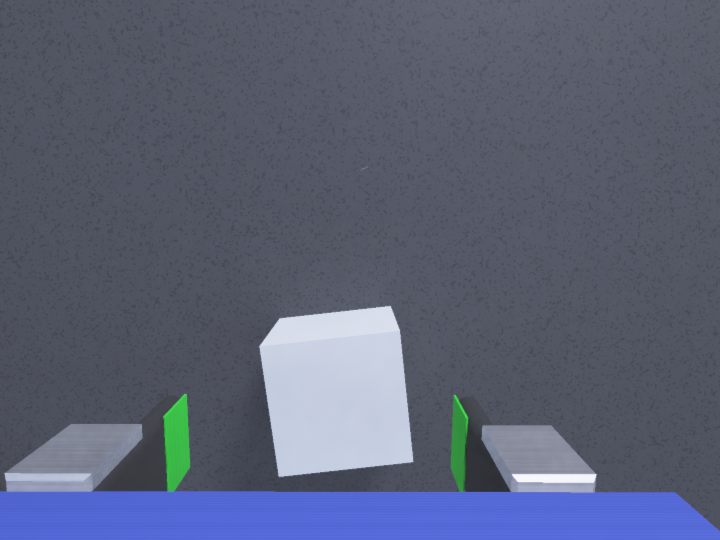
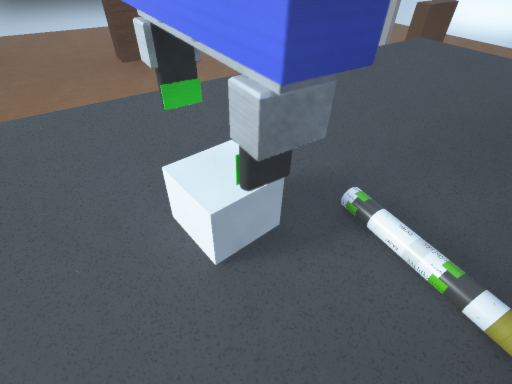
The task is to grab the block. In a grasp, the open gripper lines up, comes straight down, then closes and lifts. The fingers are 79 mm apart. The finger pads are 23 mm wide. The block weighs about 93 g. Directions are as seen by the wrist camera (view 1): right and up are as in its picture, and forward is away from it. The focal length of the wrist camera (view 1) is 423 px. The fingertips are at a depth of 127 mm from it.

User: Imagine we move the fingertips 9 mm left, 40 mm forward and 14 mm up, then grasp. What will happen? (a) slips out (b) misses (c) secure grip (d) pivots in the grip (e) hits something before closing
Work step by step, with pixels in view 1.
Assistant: Open fingertips: [207, 356] and [408, 357]
Their height above the table: 26 mm
Way in: clear.
The fingers overlap it by 14 mm from their tips.
Width at the pads: 53 mm
Once gripped, the pads press on it head-on.
Weight: about 93 g
Center of mass: [340, 383], 15 mm horizontally from the middle of where it's gripped
The pads can hold that.
Answer: c
